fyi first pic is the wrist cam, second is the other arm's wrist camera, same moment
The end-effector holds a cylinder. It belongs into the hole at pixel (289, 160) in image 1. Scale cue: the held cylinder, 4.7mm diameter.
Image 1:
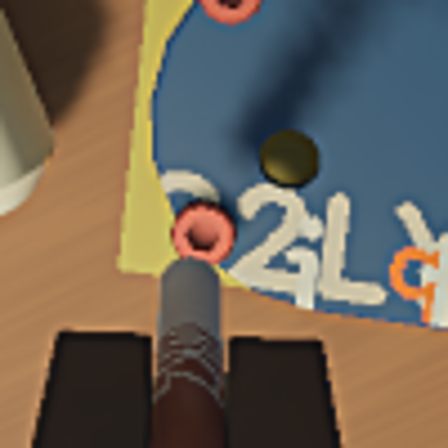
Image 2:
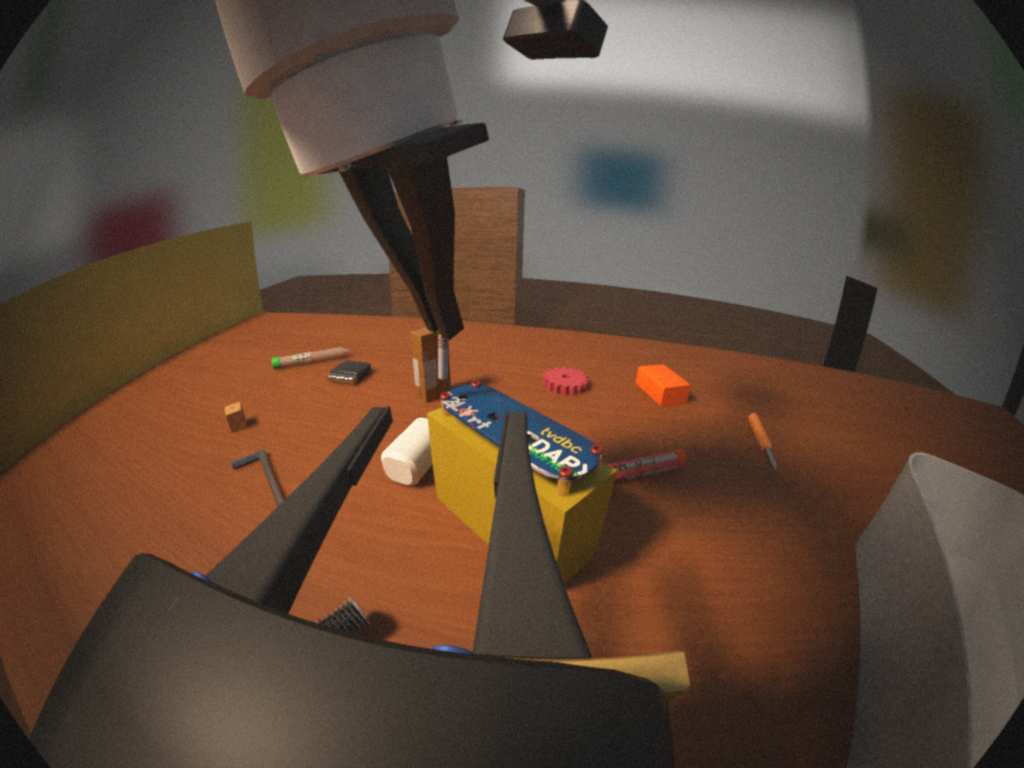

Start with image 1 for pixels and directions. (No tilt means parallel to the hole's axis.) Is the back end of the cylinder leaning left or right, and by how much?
Right, 5°

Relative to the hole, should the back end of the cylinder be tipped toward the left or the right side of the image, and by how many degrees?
Toward the left side, 5 degrees

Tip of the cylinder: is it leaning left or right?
Left.

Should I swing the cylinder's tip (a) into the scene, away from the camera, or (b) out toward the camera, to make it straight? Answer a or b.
b

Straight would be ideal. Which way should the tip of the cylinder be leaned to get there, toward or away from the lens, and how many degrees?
Toward the lens, 2°

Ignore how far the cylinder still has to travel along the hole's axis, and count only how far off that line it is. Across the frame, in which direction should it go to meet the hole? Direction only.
right

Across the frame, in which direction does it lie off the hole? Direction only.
left

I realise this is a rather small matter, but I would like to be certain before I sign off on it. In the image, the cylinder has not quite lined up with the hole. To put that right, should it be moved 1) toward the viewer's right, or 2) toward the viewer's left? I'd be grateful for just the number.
1

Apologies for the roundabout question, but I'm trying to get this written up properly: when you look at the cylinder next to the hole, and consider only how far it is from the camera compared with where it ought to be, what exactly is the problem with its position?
It's too far from the camera

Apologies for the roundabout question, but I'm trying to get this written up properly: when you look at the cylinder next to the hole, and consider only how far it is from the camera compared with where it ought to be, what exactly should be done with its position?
Move it closer to the camera

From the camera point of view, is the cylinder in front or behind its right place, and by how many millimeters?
Behind, 8 mm
